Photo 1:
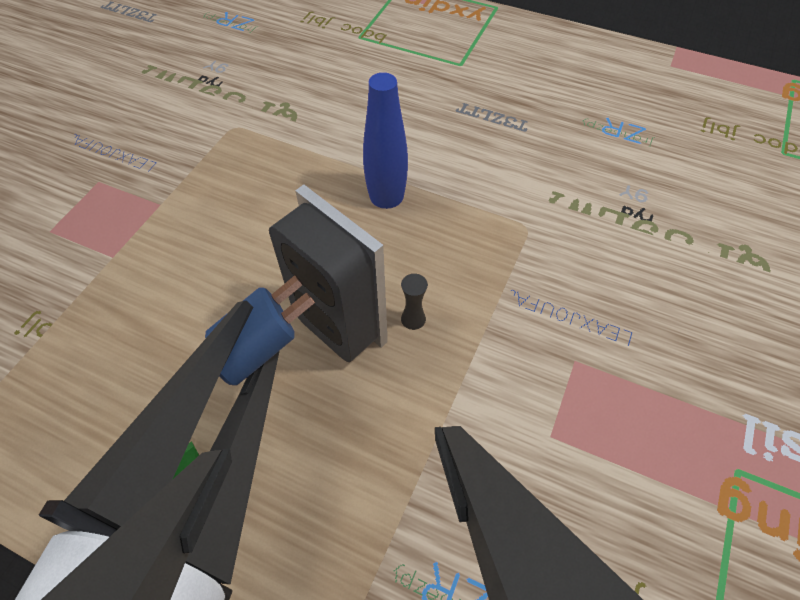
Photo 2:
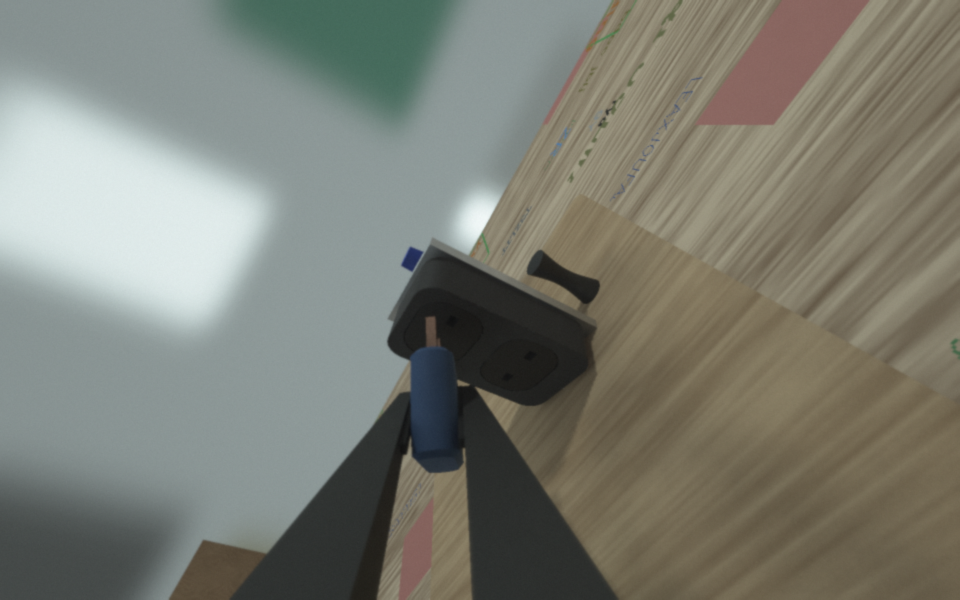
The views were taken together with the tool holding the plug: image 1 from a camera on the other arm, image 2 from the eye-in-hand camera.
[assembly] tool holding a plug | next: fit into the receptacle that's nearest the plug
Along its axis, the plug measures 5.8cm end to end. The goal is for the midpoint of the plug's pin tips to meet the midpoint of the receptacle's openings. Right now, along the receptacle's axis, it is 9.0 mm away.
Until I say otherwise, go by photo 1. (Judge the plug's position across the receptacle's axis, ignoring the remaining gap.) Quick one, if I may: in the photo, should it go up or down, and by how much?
Up, 4.4 mm
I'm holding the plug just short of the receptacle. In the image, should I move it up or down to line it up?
up
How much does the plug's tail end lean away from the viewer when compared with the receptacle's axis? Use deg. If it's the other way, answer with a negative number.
+20
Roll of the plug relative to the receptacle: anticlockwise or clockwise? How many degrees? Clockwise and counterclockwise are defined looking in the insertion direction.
anticlockwise, 30°
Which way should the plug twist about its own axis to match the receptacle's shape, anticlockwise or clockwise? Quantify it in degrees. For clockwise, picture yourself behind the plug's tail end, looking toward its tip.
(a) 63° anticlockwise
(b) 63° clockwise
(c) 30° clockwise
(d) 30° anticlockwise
c
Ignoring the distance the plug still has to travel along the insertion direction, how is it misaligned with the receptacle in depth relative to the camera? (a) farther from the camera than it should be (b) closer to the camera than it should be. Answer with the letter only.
b
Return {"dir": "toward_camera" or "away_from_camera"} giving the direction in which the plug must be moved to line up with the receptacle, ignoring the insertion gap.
{"dir": "away_from_camera"}
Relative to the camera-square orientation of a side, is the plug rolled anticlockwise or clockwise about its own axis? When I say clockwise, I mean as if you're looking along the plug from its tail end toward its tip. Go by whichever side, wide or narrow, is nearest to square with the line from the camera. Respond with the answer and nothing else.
clockwise
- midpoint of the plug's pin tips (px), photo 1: [304, 288]
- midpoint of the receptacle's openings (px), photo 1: [307, 275]
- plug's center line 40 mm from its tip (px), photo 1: [244, 337]
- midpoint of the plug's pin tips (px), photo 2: [433, 330]
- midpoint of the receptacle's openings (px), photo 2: [442, 334]
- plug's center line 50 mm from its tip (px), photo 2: [439, 445]
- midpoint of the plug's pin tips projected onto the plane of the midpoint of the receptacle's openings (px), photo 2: [437, 316]
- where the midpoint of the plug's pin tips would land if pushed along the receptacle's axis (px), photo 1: [317, 277]
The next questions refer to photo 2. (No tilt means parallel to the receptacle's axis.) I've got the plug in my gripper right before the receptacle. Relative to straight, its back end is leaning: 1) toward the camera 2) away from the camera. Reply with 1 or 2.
2
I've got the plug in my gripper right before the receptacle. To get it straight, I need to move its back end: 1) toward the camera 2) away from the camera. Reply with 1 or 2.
1
